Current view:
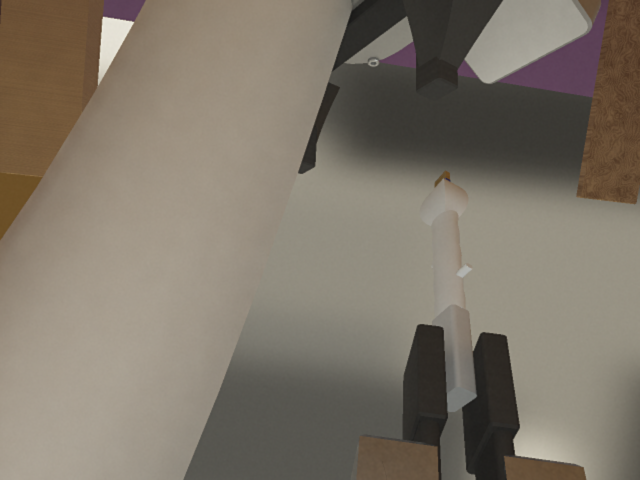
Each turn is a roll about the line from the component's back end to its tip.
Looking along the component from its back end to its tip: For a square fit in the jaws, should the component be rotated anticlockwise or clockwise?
Anticlockwise

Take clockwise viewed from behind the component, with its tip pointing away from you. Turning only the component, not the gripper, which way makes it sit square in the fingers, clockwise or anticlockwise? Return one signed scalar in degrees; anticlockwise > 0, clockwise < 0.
25

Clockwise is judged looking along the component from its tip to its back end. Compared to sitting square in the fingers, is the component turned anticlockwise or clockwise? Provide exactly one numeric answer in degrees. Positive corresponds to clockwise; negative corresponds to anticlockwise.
-25

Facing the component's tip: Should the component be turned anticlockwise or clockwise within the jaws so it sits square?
Clockwise
